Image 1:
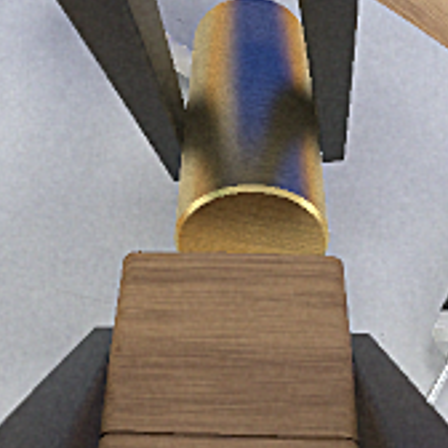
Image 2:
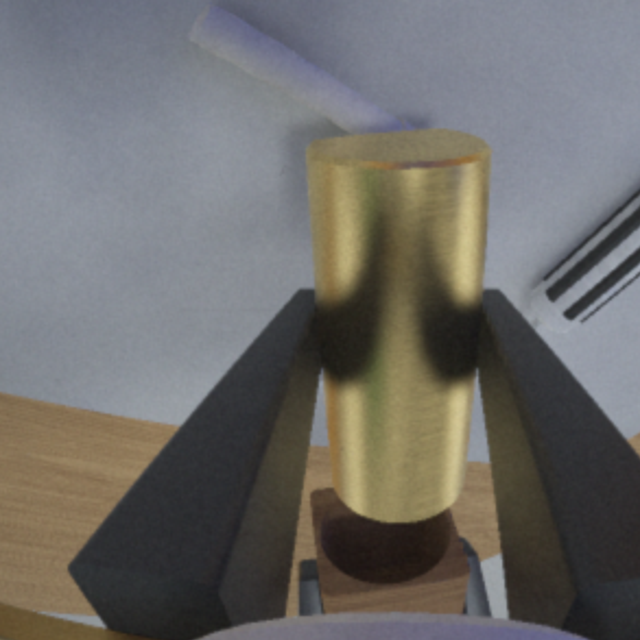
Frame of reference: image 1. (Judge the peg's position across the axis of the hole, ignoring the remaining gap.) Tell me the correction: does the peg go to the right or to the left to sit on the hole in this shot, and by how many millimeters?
To the left, 4 millimeters
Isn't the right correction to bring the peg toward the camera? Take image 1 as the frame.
Yes
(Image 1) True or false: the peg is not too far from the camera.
False
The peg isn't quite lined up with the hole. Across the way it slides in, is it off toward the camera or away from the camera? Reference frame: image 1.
away
